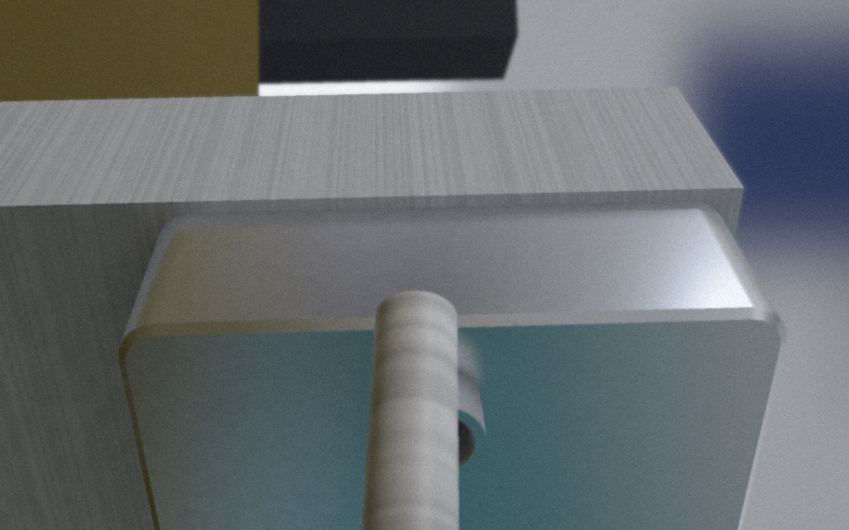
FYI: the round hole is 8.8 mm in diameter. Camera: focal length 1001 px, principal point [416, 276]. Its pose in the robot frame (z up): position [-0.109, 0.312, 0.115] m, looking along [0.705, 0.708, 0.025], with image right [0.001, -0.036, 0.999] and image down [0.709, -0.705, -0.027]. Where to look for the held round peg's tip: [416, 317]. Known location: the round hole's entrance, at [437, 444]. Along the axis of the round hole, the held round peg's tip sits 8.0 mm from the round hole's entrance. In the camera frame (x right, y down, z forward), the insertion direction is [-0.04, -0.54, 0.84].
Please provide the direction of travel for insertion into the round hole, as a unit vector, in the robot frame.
[0.21, 0.98, 0.00]

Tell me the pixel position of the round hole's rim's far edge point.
[438, 470]

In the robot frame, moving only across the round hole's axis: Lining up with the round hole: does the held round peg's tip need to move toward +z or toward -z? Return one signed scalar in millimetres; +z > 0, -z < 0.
2.7

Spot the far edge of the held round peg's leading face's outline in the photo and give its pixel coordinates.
[418, 343]

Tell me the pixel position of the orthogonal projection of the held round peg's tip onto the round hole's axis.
[440, 491]

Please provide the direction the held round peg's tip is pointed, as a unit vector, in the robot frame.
[-0.05, 1.00, 0.06]

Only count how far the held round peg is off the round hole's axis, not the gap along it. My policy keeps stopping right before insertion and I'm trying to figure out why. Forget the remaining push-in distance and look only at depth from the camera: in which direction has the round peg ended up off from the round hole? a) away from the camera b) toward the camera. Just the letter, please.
b

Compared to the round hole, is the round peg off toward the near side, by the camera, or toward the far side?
Toward the near side, 25.0 mm.

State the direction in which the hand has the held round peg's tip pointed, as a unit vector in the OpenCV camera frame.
[0.02, -0.74, 0.68]

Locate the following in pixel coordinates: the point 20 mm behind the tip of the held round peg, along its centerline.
[411, 487]

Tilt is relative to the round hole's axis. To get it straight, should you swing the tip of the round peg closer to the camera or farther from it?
farther

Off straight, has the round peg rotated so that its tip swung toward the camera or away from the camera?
Toward the camera

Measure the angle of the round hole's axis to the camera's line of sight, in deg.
42.4°

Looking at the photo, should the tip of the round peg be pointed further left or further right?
It should be pointed further left.

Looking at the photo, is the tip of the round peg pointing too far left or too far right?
It's pointing too far right.

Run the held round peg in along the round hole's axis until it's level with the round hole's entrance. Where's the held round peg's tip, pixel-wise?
[413, 276]

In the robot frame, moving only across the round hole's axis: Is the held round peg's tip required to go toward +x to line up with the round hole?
yes

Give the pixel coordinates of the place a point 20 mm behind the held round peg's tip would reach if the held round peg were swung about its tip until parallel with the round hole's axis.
[424, 449]

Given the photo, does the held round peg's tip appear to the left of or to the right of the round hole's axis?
left

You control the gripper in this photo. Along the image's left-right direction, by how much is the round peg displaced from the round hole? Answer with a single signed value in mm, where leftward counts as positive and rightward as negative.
+1.3 mm

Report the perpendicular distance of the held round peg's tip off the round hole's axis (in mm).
25.1 mm
